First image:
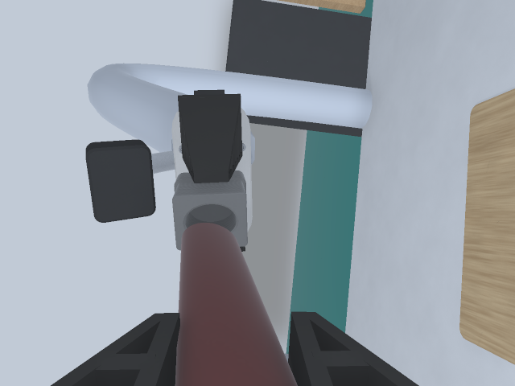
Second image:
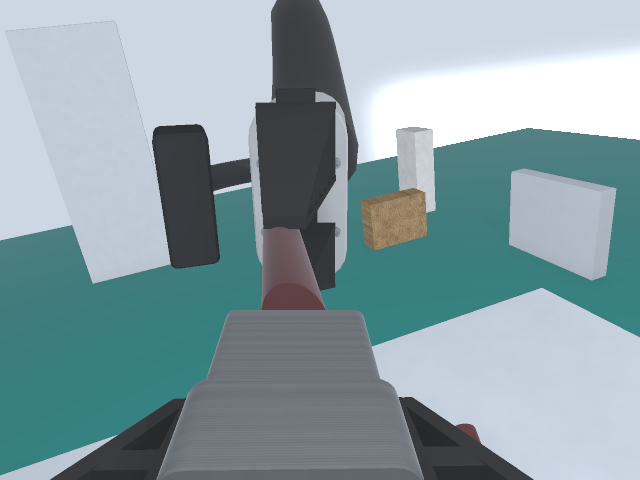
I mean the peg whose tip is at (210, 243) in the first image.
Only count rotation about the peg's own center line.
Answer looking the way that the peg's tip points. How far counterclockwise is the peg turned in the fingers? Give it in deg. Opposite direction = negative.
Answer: -22

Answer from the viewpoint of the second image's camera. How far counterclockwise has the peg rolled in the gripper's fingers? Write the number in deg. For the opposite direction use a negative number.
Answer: 22

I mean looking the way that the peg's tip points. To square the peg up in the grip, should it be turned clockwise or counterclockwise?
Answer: Counterclockwise

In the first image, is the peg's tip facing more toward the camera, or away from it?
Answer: Away

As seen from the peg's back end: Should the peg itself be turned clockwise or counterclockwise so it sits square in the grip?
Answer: Counterclockwise
